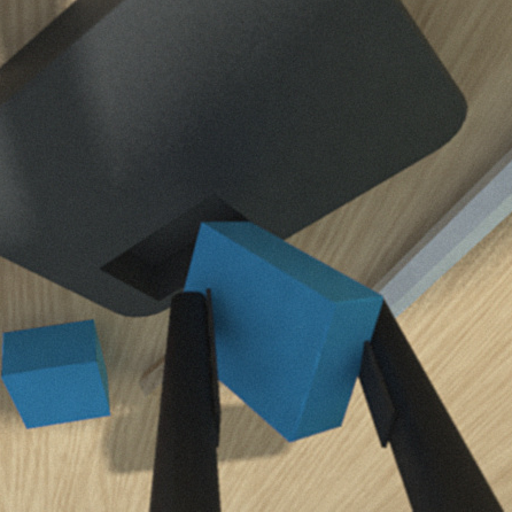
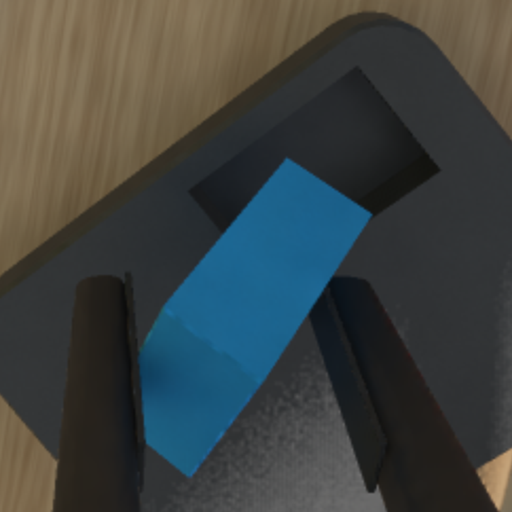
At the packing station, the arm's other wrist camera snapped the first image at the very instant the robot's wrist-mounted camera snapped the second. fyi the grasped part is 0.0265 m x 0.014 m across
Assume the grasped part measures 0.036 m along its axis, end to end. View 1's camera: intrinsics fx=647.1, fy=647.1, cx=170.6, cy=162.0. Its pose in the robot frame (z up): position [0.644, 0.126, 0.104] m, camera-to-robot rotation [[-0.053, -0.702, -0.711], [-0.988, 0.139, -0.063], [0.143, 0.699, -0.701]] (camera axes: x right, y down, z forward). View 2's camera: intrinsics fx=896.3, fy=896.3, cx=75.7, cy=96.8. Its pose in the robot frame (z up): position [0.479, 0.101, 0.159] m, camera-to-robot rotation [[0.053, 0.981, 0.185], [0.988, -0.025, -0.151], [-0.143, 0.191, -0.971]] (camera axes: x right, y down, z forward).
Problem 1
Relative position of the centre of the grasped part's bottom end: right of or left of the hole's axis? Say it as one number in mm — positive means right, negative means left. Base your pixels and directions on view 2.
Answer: -5.5

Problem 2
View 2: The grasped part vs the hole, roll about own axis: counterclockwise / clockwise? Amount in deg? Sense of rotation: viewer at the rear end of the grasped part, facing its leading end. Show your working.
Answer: Across its leading end, its midline runs from (255, 212) to (333, 266)
Matched to the hole, that would run from (265, 203) to (321, 275)
So it's rolled about 25° counterclockwise
So: 25 degrees counterclockwise

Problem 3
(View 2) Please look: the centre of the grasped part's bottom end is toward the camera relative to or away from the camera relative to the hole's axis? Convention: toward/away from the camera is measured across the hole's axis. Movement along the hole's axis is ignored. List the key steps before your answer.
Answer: View 2: leading end at (293, 239), hole at (311, 181)
View 1: leading end at (210, 278), hole at (183, 252)
Let g be the gap along the axis, d the offset away from view 2's camera, and s the offset to the right in view 2
s ≈ -5.5 mm
In view 2 it looks 7.3 mm out along the axis: 0.3 g + 0.95 d + 0.06 s = 7.3
In view 1 it looks 6.7 mm out along the axis: 0.8 g - 0.58 d + 0.13 s = 6.7
Solving: g = 12.3 mm, d = 4.2 mm
So: away

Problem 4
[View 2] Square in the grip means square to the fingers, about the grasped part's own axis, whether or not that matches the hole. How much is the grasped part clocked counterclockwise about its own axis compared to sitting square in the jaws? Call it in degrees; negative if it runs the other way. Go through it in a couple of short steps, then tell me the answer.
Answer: Across its leading end, its midline runs from (255, 212) to (333, 266)
Square in the fingers, that would run from (251, 221) to (337, 258)
So it's rolled about 16° clockwise
So: -16

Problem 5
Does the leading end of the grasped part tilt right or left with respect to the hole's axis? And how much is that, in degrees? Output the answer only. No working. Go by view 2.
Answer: 33 degrees right

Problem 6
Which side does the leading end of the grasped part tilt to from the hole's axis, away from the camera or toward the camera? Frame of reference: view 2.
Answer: toward

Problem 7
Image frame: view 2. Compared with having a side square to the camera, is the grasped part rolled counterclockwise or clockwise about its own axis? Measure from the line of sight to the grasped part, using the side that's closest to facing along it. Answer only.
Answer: counterclockwise
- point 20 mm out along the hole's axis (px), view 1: (198, 327)
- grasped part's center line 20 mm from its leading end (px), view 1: (275, 325)
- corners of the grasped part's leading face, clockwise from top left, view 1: (200, 221), (249, 221), (219, 330), (170, 337)
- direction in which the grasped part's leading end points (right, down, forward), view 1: [-0.58, -0.30, 0.76]
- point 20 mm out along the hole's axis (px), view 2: (327, 220)
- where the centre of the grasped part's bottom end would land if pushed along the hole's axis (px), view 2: (286, 213)
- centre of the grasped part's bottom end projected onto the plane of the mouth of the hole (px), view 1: (200, 234)

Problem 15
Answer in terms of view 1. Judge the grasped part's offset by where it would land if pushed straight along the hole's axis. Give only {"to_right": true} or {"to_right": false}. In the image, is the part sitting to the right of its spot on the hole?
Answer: {"to_right": true}

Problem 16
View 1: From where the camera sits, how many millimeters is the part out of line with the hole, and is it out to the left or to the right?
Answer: 4.5 mm, to the right

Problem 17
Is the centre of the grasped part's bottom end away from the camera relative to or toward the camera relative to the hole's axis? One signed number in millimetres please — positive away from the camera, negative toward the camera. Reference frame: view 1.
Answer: -5.2
